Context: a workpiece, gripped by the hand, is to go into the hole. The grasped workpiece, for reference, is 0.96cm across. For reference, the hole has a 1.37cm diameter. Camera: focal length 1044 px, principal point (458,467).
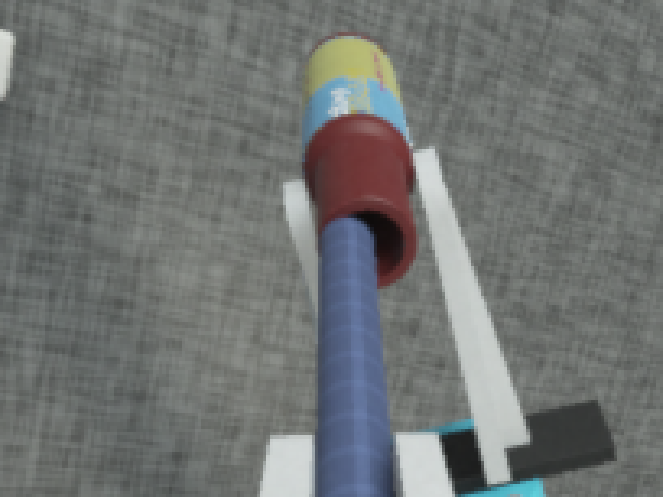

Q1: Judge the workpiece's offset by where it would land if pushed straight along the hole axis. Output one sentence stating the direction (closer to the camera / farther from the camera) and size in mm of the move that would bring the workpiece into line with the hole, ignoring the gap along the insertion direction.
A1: Move it 1 mm farther from the camera.

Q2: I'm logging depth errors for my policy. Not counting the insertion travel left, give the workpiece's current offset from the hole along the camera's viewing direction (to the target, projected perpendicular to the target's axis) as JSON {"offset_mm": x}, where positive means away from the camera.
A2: {"offset_mm": -1}

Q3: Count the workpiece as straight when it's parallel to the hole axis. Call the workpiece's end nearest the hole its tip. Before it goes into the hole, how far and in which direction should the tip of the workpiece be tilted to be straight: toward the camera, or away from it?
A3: 3° toward the camera

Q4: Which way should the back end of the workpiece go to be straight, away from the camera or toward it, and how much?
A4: Away from the camera, 3 degrees.

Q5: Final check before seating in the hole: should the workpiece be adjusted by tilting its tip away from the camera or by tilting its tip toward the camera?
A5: It should be adjusted by tilting its tip 3° toward the camera.

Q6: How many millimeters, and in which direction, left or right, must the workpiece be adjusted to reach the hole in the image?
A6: 4 mm, right

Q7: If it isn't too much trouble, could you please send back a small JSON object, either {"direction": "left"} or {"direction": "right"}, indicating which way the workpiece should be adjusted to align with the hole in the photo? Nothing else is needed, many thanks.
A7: {"direction": "right"}
